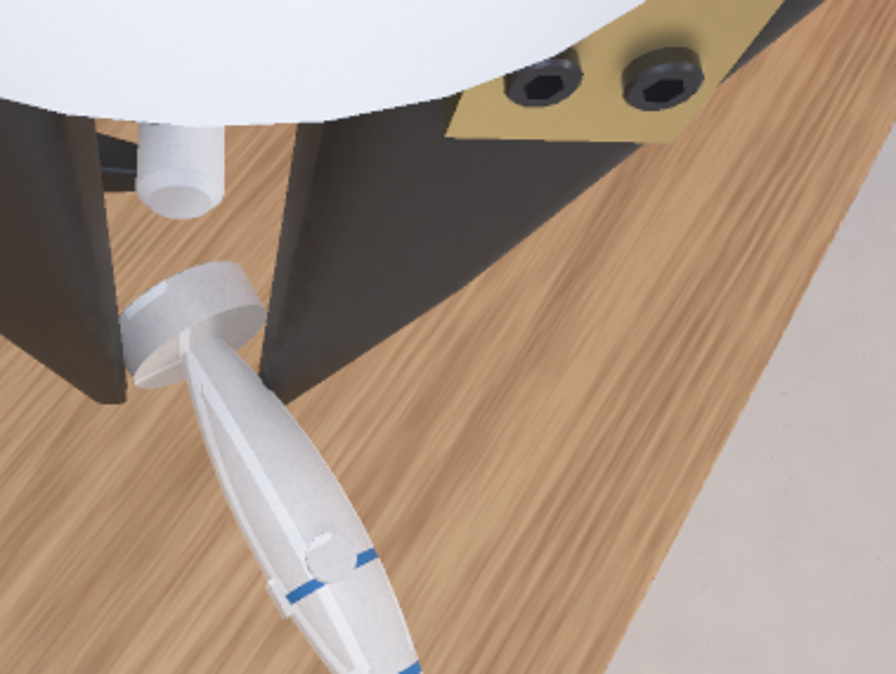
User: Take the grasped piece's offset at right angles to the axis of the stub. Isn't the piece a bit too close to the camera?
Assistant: No
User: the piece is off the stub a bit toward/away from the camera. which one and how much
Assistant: away, 2.5 mm
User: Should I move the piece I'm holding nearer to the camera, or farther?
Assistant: I should move it nearer.
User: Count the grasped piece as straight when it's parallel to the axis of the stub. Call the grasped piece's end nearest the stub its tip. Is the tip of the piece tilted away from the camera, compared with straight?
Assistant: No
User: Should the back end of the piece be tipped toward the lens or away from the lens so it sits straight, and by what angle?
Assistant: Toward the lens, 2°
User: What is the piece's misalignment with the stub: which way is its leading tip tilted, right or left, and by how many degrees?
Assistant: Left, 29 degrees
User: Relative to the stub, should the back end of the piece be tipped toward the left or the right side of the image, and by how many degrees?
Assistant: Toward the left side, 29 degrees
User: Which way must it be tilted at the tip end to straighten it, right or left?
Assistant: right
